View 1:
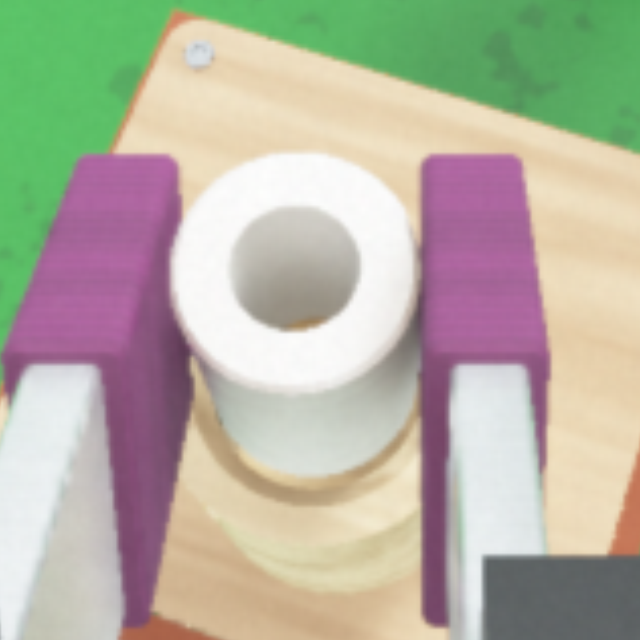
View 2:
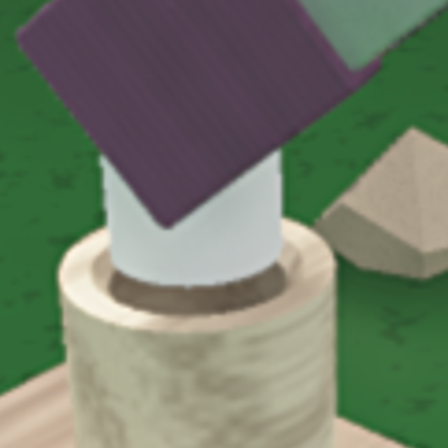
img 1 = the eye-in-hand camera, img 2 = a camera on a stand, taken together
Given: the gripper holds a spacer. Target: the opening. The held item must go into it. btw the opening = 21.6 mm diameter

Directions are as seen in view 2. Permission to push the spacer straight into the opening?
Yes. It's lined up and straight, so guide it straight in.
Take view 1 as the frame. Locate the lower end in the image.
[314, 371]
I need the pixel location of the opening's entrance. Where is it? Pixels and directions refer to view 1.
[316, 376]
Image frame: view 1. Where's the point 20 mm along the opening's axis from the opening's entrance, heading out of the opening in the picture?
[299, 322]
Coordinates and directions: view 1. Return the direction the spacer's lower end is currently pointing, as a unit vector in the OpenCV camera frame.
[0.00, 0.44, 0.90]
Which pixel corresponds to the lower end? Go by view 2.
[196, 248]
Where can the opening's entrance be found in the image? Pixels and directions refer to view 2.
[196, 266]
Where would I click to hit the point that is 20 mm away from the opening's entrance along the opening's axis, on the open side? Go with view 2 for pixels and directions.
[189, 107]
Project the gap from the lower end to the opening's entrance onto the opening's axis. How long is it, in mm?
2.3 mm
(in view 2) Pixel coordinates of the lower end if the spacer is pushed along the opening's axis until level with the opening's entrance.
[197, 266]
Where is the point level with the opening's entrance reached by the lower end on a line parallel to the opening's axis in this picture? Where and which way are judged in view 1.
[316, 377]
